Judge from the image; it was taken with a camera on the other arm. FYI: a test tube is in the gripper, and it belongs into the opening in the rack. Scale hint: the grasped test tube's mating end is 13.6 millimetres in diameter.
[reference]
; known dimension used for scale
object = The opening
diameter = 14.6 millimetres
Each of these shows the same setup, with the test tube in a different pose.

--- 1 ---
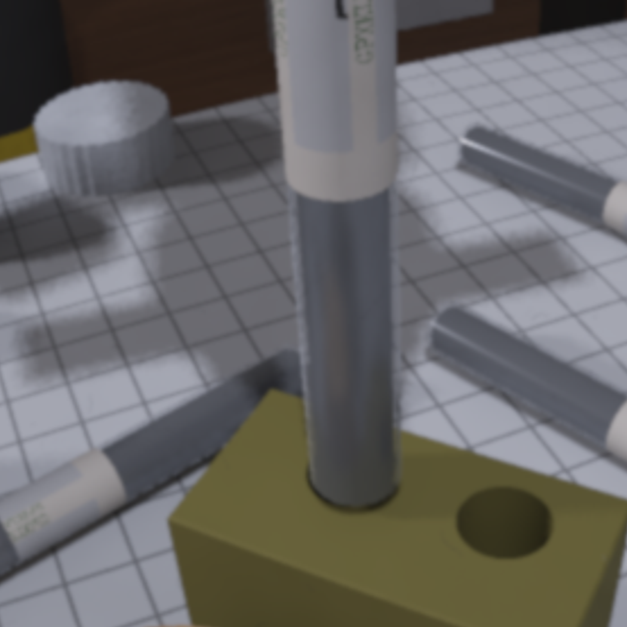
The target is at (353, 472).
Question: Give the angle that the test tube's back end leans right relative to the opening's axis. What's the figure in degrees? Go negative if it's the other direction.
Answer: 0

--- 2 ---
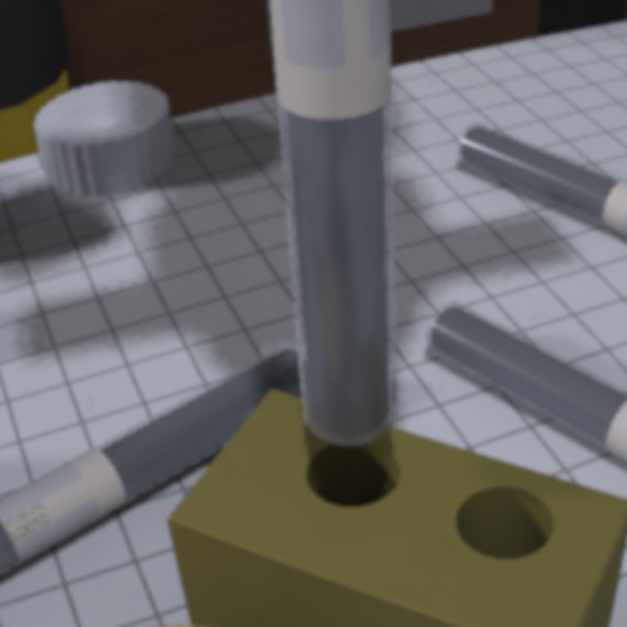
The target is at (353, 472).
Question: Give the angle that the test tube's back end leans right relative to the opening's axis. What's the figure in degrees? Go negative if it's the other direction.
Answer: 0

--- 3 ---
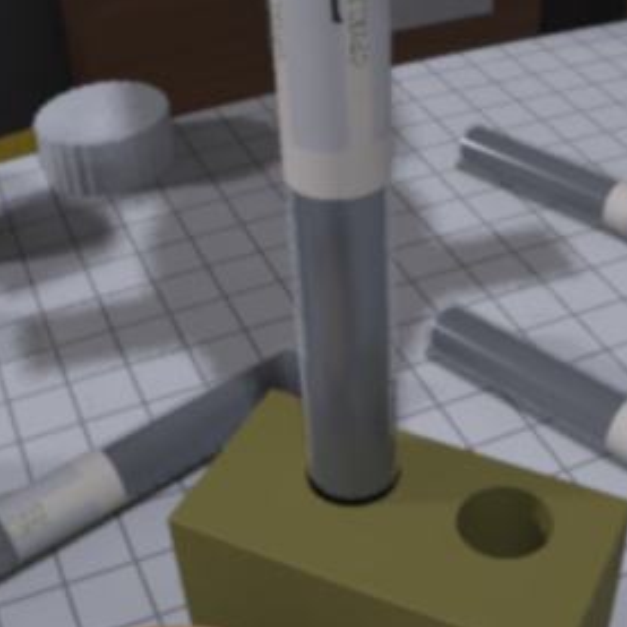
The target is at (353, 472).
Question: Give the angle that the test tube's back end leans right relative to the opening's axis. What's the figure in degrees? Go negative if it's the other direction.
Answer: 0

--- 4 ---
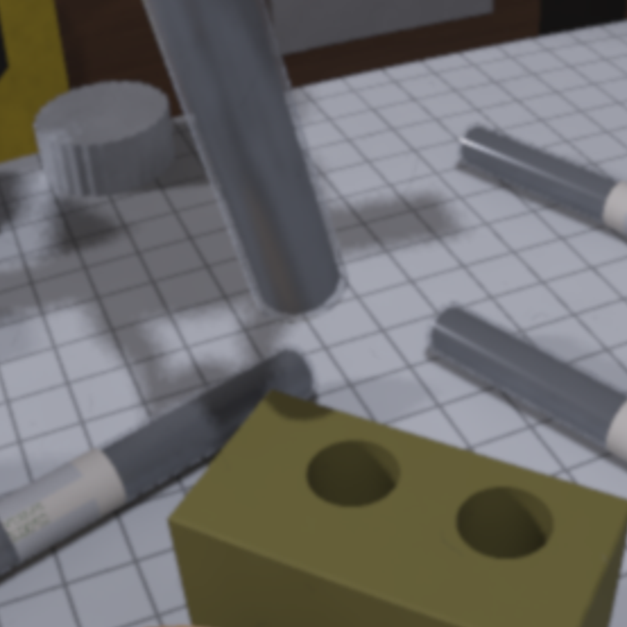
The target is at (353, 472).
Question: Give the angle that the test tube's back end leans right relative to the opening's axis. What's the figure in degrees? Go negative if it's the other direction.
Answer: -11

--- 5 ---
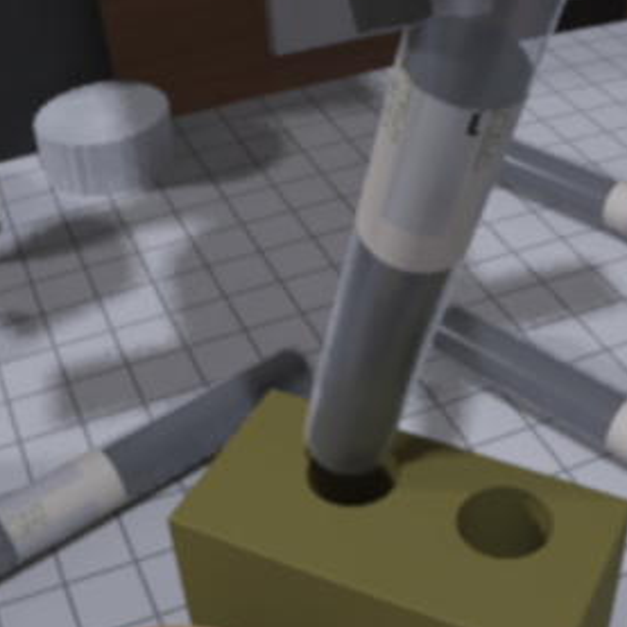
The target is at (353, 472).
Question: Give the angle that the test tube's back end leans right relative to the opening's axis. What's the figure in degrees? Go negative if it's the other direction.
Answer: 10

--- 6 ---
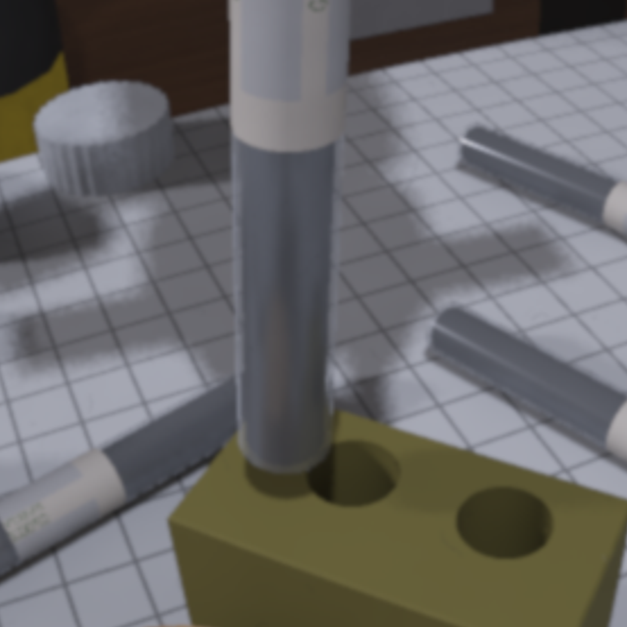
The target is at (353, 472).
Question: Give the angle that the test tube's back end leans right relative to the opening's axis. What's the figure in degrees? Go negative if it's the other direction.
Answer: 4

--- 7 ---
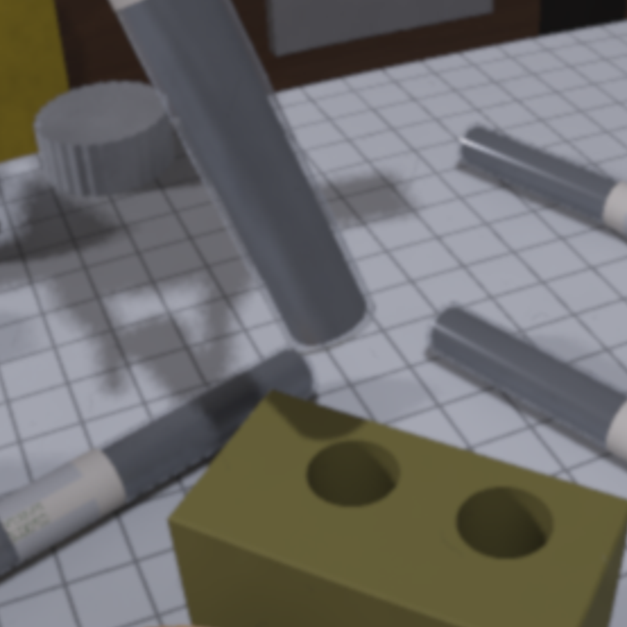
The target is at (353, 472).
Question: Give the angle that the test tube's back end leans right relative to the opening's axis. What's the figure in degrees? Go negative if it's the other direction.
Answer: -21

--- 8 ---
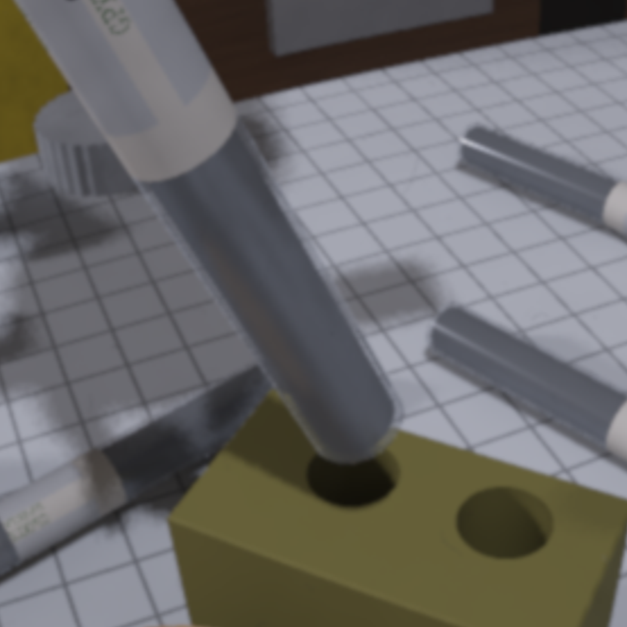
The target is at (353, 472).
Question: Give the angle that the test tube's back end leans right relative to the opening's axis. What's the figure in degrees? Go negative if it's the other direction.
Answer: -20
